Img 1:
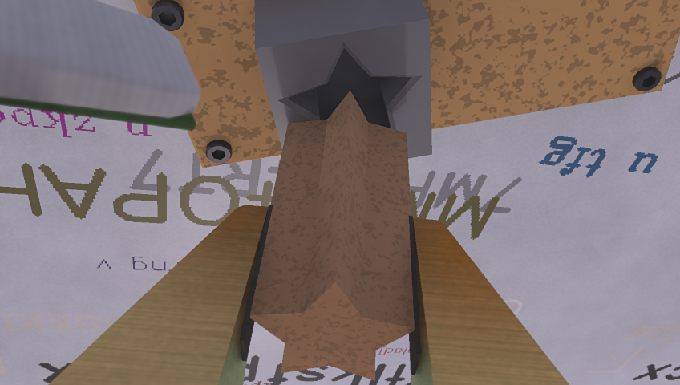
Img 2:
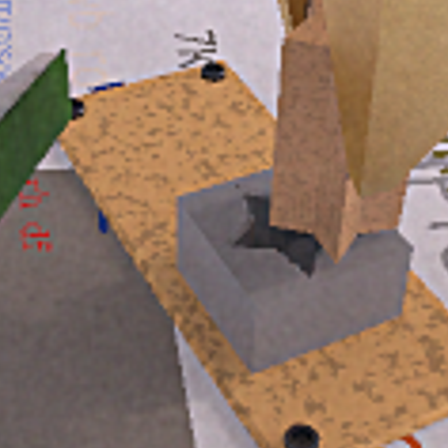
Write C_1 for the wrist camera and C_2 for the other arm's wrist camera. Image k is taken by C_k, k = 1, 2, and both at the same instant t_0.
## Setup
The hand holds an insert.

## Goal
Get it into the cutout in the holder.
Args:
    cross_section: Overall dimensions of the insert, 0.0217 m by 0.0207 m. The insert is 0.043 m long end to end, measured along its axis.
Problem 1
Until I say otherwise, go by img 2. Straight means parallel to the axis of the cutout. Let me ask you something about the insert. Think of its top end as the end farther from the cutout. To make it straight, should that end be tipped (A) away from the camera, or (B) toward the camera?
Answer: A
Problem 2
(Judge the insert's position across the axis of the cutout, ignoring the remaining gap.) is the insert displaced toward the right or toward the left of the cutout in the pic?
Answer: toward the right
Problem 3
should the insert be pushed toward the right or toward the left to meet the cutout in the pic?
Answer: toward the left
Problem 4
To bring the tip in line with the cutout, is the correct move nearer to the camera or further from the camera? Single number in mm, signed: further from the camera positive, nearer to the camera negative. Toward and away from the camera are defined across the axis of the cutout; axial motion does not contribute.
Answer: -1.9
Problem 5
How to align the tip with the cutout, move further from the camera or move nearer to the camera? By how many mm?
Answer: 1.9 mm nearer
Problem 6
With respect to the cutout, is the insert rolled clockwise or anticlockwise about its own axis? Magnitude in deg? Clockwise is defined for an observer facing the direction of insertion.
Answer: 11° clockwise
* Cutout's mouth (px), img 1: (352, 106)
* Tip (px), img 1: (346, 143)
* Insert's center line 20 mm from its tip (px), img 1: (340, 217)
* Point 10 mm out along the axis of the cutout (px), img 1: (359, 142)
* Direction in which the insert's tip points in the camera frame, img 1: [0.05, -0.66, 0.75]
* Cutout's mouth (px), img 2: (292, 222)
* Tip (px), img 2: (333, 210)
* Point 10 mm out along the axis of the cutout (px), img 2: (296, 177)
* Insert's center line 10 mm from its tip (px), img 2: (338, 172)
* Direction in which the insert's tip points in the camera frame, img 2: [-0.12, 0.72, 0.69]
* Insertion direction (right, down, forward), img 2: [-0.12, 0.83, 0.55]
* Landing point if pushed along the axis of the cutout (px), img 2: (332, 219)
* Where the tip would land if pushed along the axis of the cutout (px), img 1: (344, 136)
